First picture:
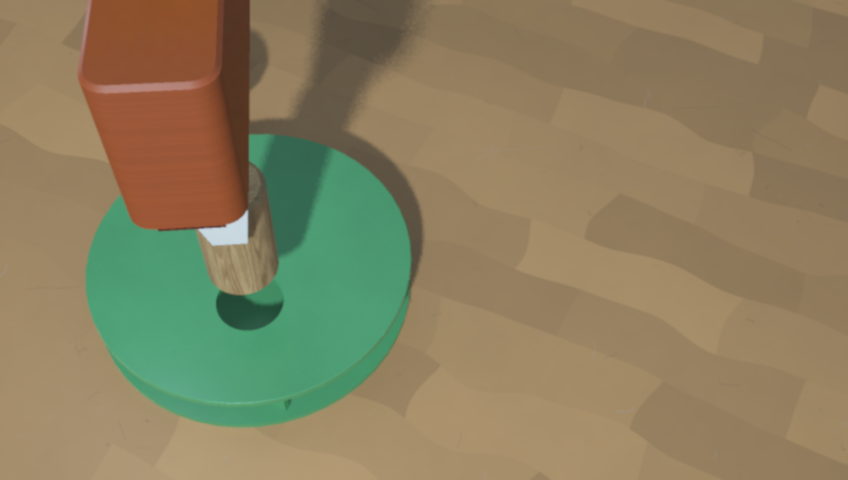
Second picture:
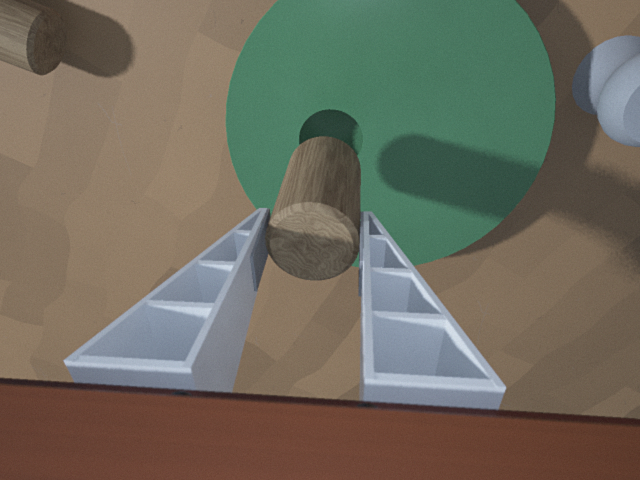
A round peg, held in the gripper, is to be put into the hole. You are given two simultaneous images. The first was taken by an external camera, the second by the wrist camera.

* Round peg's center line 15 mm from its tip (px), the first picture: [239, 248]
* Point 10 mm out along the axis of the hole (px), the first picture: [247, 289]
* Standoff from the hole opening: 30 mm
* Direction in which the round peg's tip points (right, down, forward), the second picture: [0.08, -0.56, 0.82]
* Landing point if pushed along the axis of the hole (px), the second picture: [329, 142]
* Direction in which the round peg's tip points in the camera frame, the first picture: [-0.03, 0.57, 0.82]
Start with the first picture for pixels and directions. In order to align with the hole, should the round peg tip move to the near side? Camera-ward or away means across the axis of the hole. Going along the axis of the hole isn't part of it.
No
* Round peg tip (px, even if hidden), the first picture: [243, 267]
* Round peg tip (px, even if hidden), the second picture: [324, 169]
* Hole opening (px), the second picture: [330, 141]
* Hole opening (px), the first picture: [249, 301]
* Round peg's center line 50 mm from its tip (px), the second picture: [314, 231]
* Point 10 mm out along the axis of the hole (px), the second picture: [329, 149]
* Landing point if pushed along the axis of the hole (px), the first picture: [251, 302]
